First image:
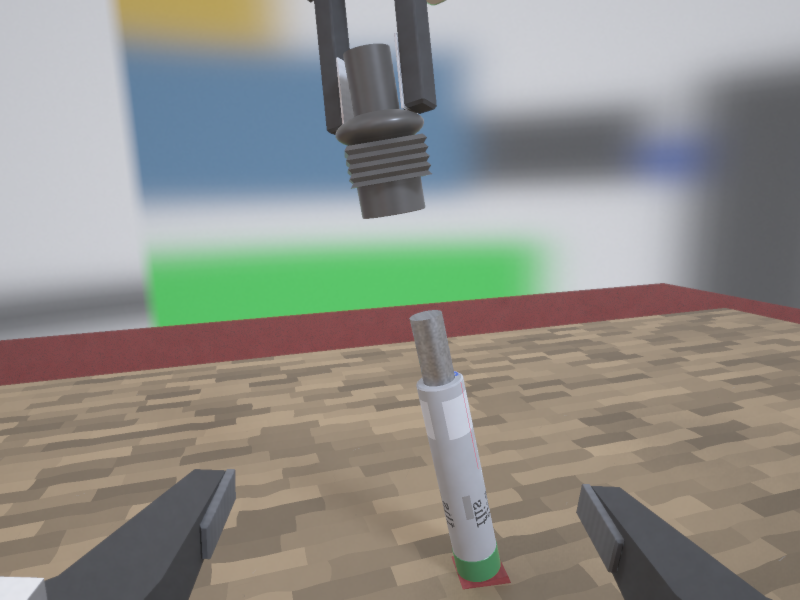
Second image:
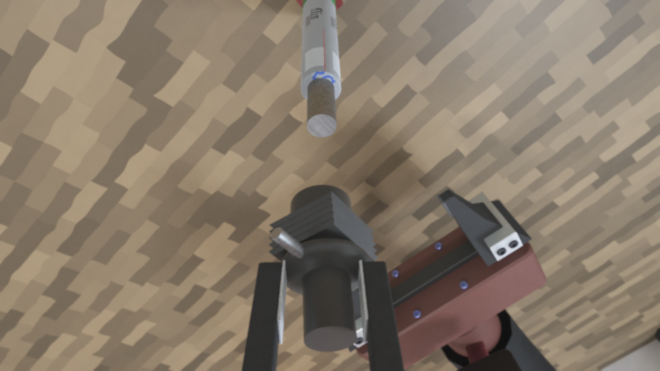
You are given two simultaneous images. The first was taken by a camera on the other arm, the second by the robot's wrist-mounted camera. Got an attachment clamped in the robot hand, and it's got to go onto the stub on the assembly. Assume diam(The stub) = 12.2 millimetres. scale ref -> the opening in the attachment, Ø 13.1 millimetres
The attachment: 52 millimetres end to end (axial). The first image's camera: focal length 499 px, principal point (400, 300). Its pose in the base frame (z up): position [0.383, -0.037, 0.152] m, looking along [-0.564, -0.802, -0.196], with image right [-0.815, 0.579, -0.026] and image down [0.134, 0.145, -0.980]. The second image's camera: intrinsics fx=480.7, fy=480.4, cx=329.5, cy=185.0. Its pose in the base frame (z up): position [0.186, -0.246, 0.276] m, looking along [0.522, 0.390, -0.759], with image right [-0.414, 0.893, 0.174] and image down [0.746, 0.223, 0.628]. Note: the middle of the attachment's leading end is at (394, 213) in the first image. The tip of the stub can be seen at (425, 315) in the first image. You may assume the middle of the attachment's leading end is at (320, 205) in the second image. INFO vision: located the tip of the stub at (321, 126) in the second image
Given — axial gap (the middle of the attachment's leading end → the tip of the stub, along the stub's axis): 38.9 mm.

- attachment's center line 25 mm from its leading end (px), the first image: (381, 138)
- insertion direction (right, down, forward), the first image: [0.21, 0.95, 0.22]
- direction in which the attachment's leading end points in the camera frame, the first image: [0.17, 0.96, 0.22]
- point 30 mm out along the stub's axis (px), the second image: (322, 178)
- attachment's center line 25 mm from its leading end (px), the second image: (324, 262)
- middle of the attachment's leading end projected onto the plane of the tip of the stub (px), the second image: (319, 135)
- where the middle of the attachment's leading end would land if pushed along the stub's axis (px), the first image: (417, 320)

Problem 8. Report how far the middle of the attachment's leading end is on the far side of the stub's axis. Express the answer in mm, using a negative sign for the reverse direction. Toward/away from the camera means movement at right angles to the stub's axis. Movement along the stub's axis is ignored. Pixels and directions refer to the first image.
-4

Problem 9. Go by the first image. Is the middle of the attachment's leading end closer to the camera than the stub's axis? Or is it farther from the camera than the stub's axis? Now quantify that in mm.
4 mm closer

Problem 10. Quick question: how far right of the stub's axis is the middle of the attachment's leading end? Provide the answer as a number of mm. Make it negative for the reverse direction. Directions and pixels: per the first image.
-3

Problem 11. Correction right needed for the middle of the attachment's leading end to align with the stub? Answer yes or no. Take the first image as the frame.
yes

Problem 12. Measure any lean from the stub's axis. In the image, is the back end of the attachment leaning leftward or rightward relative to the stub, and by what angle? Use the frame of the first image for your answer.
Rightward, 2.6°

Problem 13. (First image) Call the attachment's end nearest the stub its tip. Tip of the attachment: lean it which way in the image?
Right
